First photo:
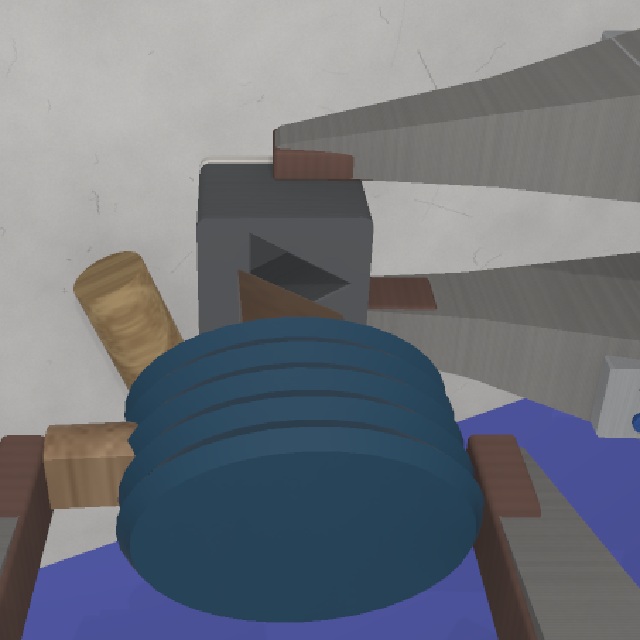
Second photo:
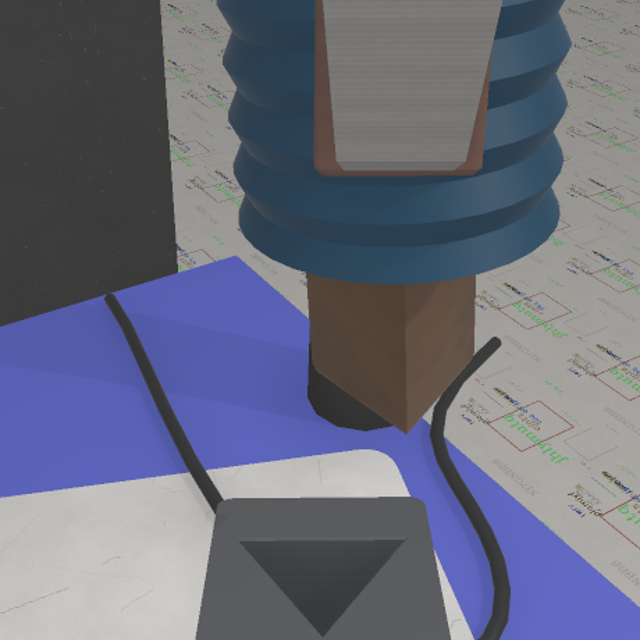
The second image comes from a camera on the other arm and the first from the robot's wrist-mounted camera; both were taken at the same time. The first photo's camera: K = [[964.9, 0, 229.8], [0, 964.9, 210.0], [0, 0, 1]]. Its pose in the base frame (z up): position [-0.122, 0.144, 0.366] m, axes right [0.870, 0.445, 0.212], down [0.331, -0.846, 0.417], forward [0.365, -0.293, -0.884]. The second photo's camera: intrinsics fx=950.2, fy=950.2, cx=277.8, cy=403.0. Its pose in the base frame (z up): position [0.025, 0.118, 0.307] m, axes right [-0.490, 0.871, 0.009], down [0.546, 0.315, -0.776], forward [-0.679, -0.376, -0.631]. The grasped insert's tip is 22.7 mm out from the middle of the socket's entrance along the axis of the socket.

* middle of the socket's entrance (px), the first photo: (283, 284)
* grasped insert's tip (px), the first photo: (273, 315)
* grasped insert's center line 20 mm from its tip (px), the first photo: (284, 401)
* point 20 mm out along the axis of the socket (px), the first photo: (290, 350)
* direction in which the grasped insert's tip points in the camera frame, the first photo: [-0.04, -0.51, 0.86]
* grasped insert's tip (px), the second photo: (397, 387)
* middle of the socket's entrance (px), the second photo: (321, 567)
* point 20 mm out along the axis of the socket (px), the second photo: (319, 421)
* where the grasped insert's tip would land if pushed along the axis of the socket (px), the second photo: (392, 552)
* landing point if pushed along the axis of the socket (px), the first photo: (267, 243)
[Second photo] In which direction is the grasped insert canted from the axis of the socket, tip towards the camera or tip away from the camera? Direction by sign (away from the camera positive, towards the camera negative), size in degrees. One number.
2
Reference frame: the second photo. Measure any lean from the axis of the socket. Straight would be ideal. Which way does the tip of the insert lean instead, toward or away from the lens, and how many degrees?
Away from the lens, 2°
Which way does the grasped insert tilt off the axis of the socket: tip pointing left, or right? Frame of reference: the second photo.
right
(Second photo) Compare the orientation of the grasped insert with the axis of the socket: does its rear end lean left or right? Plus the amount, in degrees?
2° left
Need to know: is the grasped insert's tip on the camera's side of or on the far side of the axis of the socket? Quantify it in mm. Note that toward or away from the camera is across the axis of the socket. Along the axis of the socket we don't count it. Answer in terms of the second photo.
3.4 mm to the far side
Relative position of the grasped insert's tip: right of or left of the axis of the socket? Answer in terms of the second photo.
right
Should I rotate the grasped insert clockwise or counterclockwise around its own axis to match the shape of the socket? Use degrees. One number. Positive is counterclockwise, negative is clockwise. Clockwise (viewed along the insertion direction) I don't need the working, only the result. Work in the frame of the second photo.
-1
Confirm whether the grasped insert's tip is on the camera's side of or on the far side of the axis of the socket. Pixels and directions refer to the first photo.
camera's side
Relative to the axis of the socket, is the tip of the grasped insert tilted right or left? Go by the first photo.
left
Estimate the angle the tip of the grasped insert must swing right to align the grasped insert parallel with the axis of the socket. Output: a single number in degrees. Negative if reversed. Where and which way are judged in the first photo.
2
